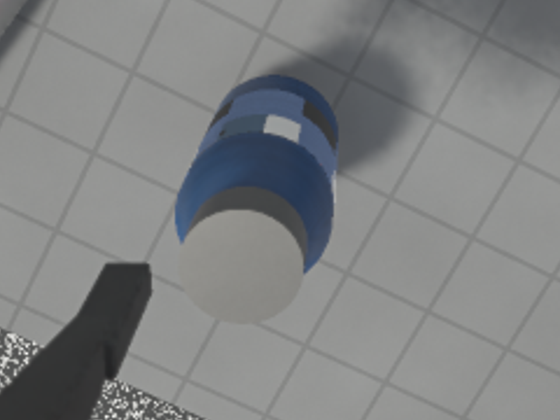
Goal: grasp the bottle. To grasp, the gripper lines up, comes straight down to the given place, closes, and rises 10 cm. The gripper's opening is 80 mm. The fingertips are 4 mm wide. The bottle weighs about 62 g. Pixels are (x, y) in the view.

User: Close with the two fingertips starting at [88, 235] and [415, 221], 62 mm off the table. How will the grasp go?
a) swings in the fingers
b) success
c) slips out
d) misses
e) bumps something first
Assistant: b
